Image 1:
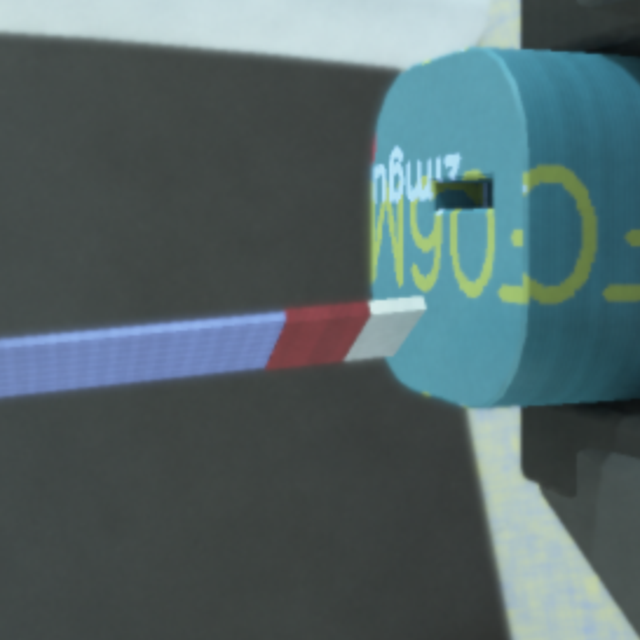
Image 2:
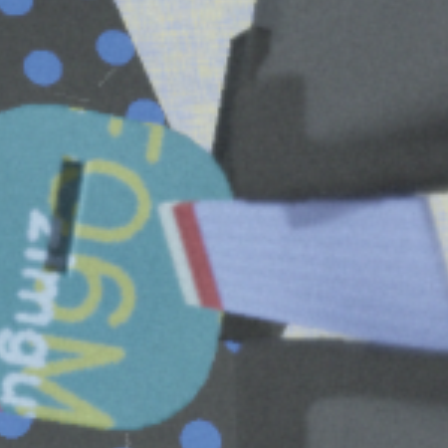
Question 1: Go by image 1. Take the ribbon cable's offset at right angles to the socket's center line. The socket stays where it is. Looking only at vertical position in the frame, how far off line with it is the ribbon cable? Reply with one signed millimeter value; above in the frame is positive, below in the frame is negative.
-9.6 mm

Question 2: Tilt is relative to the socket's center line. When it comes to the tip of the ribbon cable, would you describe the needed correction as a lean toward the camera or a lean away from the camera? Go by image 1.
Away

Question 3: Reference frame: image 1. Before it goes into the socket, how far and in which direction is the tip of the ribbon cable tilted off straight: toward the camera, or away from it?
4° toward the camera

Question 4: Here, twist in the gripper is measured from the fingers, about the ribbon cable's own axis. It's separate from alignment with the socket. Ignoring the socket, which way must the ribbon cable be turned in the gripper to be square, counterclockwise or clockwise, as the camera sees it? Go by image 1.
It must be turned clockwise in the gripper.

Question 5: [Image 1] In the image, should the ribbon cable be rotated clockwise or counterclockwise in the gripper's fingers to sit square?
clockwise

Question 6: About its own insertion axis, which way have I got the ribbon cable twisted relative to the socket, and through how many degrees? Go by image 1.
Counterclockwise, through 28 degrees.

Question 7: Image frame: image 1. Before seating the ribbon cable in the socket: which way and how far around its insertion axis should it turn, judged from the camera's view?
clockwise 28°

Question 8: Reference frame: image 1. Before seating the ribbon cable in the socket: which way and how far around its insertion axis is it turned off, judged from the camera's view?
counterclockwise 28°

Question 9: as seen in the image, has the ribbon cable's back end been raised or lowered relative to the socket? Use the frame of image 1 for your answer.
it's been lowered.

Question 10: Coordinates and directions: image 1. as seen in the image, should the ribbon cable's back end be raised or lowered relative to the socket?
it should be raised.

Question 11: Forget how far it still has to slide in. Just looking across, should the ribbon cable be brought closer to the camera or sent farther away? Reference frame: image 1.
closer

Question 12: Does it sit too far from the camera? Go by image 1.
Yes.

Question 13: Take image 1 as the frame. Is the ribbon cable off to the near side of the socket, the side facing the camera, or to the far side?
far
